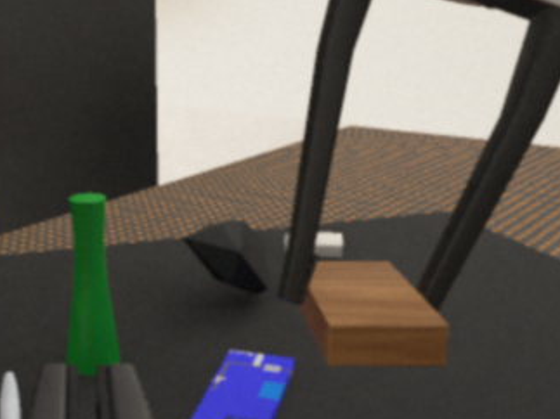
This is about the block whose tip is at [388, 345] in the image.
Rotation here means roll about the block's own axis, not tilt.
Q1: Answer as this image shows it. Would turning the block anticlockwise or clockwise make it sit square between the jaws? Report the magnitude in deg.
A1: 21.5 deg clockwise
